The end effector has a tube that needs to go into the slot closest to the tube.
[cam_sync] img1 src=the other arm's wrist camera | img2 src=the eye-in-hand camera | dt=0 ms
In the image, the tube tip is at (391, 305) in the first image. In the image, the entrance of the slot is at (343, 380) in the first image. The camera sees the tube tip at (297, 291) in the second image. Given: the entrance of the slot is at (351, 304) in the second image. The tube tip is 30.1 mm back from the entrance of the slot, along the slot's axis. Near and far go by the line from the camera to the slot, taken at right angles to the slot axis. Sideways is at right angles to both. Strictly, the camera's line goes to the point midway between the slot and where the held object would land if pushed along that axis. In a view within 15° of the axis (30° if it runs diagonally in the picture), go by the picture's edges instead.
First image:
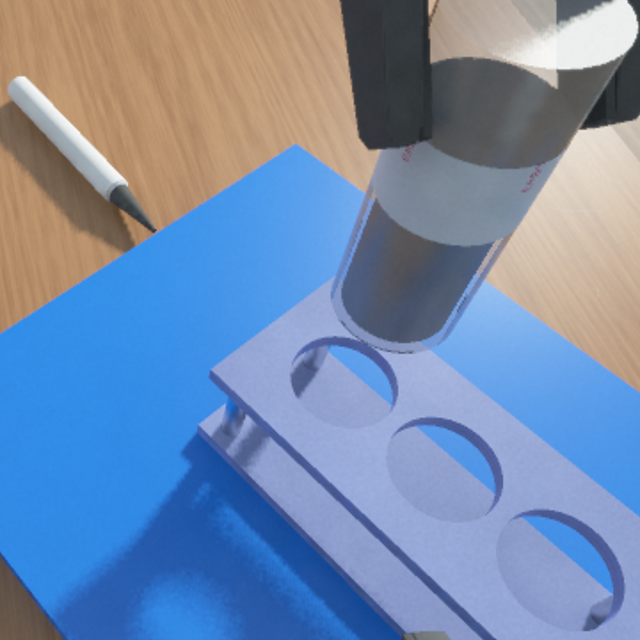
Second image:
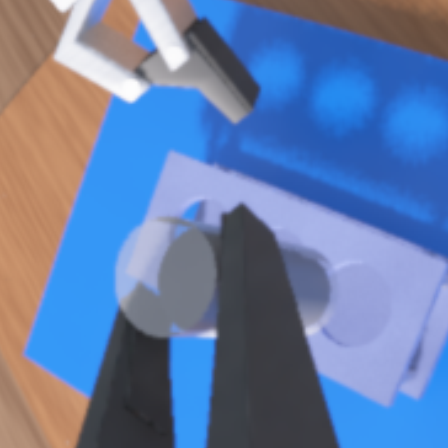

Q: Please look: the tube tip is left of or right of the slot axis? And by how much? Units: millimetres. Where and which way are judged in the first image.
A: right, 1.4 mm
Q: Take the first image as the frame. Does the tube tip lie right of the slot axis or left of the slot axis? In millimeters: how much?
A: right, 1.4 mm
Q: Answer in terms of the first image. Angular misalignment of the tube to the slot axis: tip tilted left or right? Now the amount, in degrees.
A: right, 1°
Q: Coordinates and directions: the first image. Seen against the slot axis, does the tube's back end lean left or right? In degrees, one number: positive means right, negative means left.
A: -1
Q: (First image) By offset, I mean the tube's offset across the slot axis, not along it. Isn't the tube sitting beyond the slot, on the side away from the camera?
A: No
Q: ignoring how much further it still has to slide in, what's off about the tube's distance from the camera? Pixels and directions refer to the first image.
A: it's too close
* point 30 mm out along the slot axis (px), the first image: (388, 293)
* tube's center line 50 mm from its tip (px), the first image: (512, 56)
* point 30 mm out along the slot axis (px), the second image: (302, 301)
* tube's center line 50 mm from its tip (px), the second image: (182, 278)
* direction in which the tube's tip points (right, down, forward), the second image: [0.52, 0.07, 0.85]
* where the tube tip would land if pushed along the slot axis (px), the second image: (347, 295)
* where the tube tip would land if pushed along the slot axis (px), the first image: (345, 391)
